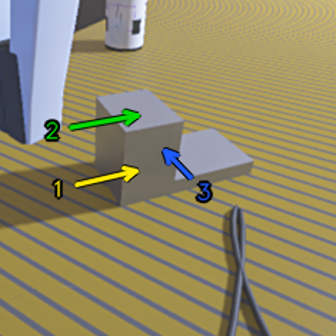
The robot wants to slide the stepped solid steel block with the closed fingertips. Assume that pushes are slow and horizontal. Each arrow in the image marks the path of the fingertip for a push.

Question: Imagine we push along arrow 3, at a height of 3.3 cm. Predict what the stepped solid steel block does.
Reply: It slides along with almost no turn.
